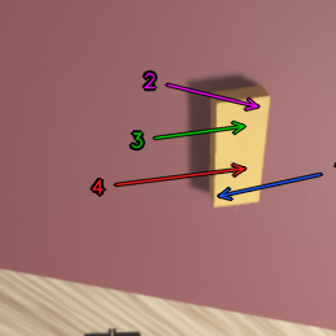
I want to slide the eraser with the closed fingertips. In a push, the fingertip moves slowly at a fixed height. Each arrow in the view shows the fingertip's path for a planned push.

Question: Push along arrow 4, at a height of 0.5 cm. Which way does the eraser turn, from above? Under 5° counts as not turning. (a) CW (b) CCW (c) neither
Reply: b
